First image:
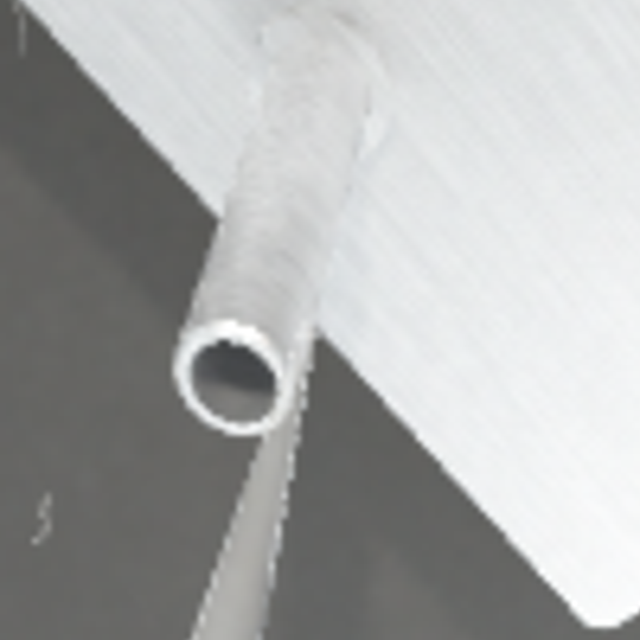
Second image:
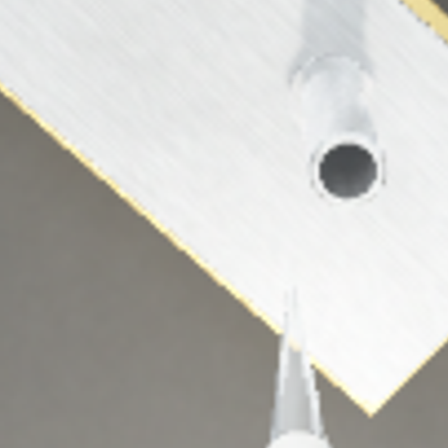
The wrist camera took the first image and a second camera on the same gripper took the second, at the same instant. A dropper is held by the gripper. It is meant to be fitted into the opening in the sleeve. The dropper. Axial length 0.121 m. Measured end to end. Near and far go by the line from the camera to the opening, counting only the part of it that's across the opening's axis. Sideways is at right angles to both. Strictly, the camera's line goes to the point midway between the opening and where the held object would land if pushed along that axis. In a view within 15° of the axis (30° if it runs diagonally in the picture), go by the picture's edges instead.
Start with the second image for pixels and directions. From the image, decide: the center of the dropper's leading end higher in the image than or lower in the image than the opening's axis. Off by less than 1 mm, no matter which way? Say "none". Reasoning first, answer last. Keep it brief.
Leading end at (292, 288), opening at (347, 171)
Gap along the axis ≈ 11.2 mm
Pushed straight in, it lands at (291, 264)
Its miss has a component of 93.1 px toward the bottom of the picture
Scale that way ≈ 7.67 px/mm
Offset = 93.1 / 7.67 = 12.1 mm
=> Lower

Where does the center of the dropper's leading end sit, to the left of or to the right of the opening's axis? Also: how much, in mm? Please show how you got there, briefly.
Leading end at (292, 288), opening at (347, 171)
Gap along the axis ≈ 11.2 mm
Pushed straight in, it lands at (291, 264)
Its miss has a component of 56.3 px left
Scale that way ≈ 7.97 px/mm
Offset = 56.3 / 7.97 = 7.1 mm
=> 7.1 mm left
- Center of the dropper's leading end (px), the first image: (308, 330)
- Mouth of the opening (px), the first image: (234, 383)
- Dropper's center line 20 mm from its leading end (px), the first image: (271, 473)
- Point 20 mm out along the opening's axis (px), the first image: (194, 517)
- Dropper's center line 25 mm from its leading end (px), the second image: (294, 355)
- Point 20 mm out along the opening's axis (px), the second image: (356, 207)
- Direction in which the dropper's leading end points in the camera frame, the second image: [0.00, -0.24, 0.97]
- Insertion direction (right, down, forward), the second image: [0.00, -0.24, 0.97]
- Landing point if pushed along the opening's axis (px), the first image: (327, 258)
